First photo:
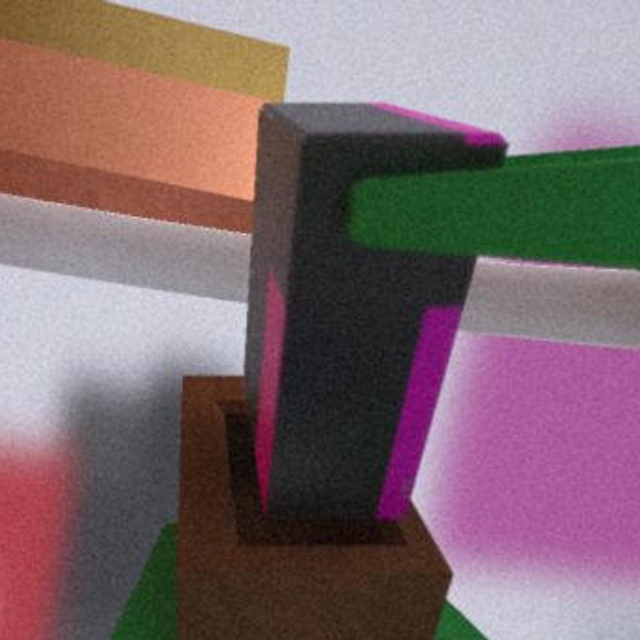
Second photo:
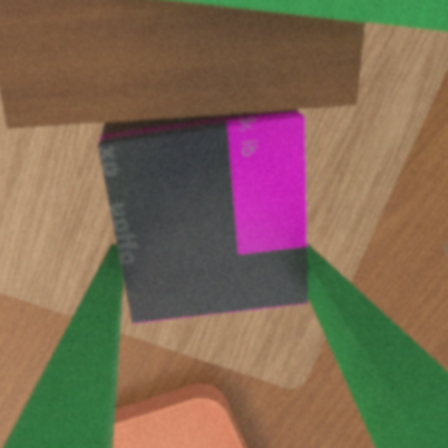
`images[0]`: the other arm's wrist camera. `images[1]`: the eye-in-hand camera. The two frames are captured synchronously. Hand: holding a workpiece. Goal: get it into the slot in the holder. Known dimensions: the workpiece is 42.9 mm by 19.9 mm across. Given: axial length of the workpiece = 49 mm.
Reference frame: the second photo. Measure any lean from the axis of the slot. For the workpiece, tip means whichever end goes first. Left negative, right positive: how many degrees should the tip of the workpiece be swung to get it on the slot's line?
4.4°
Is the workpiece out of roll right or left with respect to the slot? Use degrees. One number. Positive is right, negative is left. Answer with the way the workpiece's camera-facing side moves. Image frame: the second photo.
0.0
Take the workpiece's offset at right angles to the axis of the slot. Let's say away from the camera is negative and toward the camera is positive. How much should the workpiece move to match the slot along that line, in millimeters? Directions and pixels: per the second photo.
-3 mm
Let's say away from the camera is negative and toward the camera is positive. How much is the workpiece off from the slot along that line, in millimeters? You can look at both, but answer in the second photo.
+3 mm
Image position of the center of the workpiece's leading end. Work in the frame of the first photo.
(309, 441)
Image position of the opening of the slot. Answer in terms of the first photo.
(291, 458)
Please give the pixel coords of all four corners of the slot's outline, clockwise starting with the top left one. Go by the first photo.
(223, 404), (327, 404), (390, 536), (239, 536)
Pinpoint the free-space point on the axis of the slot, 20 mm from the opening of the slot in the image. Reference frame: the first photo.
(302, 348)
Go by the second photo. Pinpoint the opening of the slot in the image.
(192, 96)
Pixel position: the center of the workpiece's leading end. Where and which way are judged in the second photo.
(194, 113)
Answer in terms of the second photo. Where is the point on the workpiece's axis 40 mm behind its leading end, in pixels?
(210, 264)
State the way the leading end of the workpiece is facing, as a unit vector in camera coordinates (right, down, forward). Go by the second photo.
[-0.15, -0.91, -0.38]
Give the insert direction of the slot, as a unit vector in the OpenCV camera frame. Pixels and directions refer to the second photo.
[-0.07, -0.92, -0.39]
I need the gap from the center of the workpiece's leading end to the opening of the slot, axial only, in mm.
3 mm
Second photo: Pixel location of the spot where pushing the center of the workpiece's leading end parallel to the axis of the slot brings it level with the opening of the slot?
(194, 99)
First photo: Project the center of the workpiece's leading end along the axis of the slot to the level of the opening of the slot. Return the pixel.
(307, 458)
